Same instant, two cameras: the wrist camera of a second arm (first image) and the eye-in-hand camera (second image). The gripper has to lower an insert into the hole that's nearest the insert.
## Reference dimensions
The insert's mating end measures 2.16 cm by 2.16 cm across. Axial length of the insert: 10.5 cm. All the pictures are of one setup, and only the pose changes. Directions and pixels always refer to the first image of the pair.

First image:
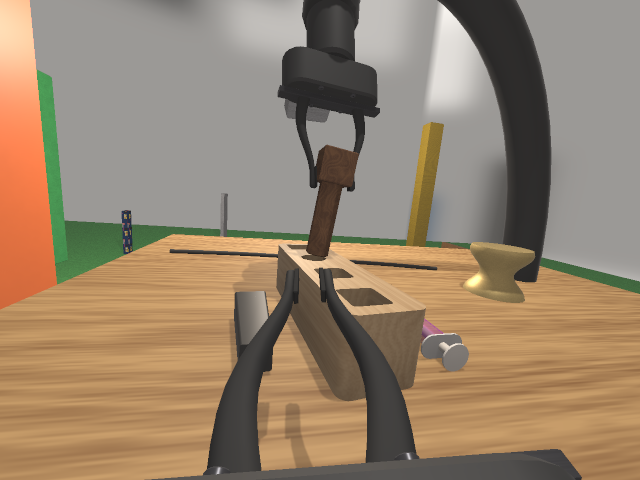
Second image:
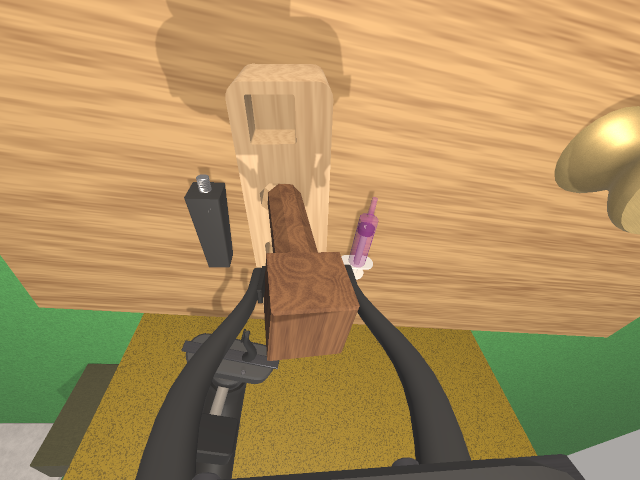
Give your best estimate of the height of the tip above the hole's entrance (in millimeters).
2.8 mm

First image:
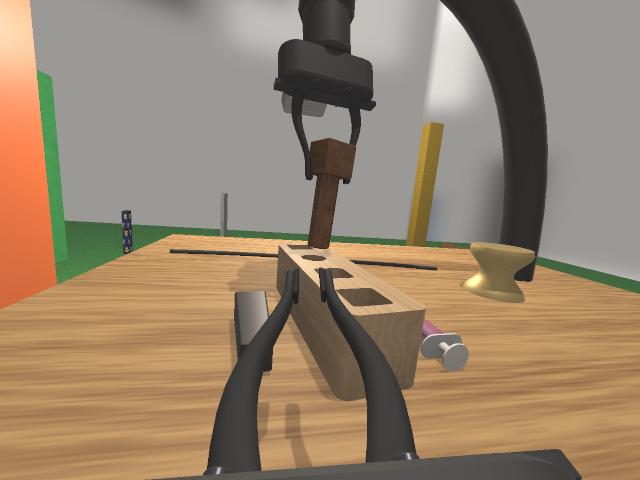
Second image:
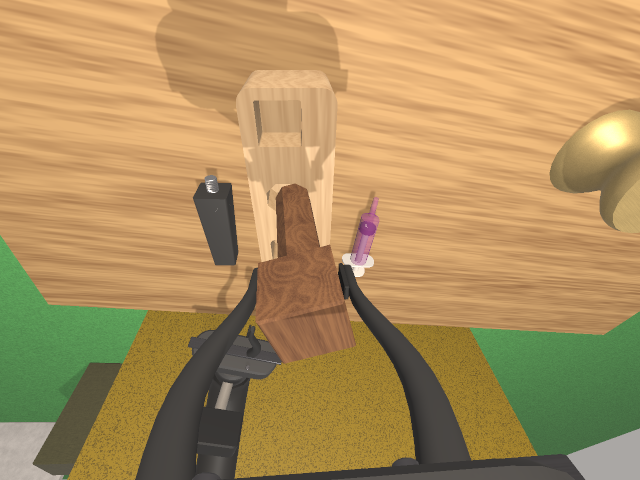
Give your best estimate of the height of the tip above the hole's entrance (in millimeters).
9.7 mm

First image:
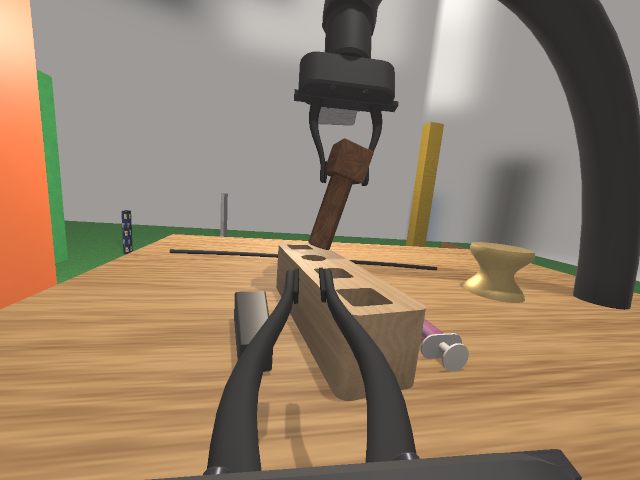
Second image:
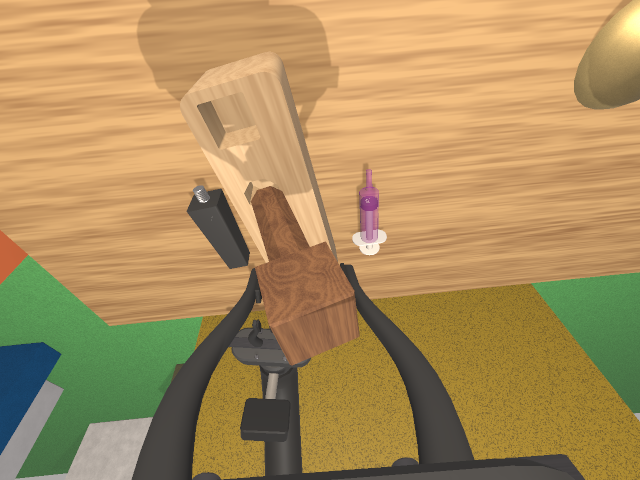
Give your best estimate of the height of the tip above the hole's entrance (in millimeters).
11.2 mm

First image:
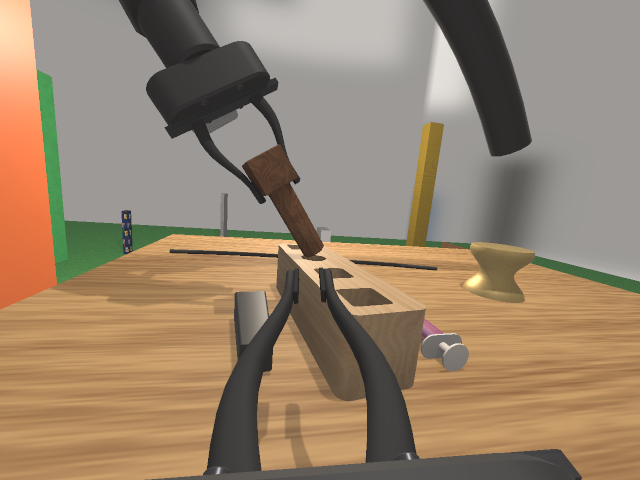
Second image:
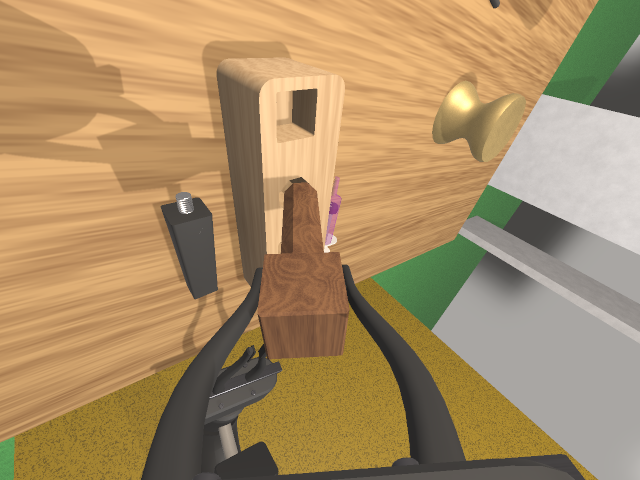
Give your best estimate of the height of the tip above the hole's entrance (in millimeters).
6.3 mm
